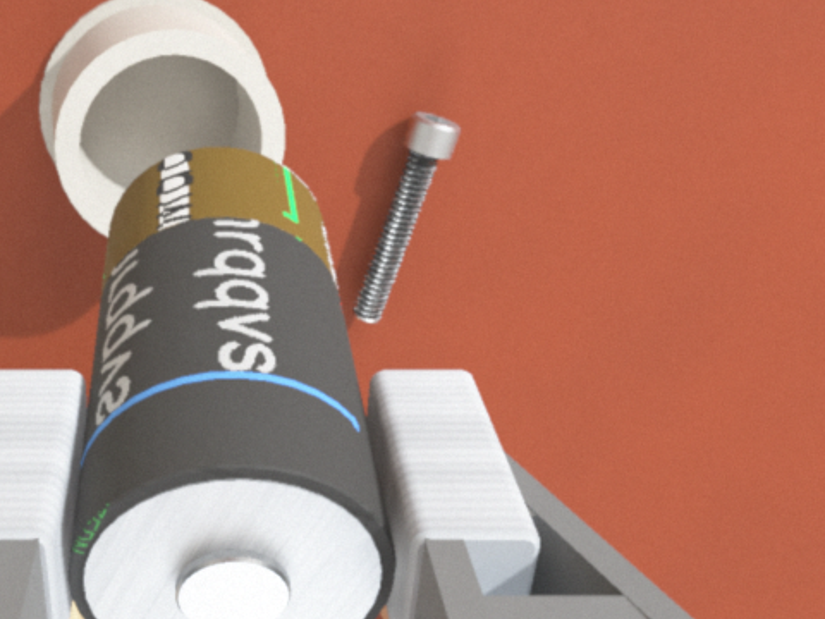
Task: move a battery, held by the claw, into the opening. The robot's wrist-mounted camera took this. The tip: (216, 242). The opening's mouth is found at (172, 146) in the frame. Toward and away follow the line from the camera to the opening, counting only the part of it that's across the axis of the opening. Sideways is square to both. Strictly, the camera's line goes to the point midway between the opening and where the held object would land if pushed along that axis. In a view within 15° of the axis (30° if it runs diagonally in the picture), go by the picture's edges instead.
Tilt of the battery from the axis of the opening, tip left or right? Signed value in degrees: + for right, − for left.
11
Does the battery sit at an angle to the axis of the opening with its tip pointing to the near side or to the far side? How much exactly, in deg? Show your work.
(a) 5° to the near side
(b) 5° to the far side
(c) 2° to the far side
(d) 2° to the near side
Tip at (216, 242)
50 mm back along its center line: (232, 584)
If it were straight, that would be at (331, 506)
The difference has a component of 44.0 px to the far side
At about 9.79 px/mm, that's 44.0 / 9.79 = 4.5 mm
Its tail end leans asin(4.5 / 50) = 5° that way, so its tip points to the near side
=> a
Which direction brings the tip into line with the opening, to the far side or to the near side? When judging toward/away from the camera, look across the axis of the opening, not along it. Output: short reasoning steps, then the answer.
Tip at (216, 242), opening at (172, 146)
Gap along the axis ≈ 39.5 mm
Pushed straight in, it lands at (172, 141)
Its miss has a component of 5.2 px to the near side
Scale that way ≈ 6.11 px/mm
Offset = 5.2 / 6.11 = 0.9 mm
=> far side
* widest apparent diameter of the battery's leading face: 215 px
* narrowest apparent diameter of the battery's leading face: 181 px
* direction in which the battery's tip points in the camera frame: [-0.02, -0.58, 0.81]
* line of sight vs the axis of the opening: 20°
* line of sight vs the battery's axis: 33°
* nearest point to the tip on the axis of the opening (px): (216, 249)
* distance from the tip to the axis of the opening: 0.9 mm
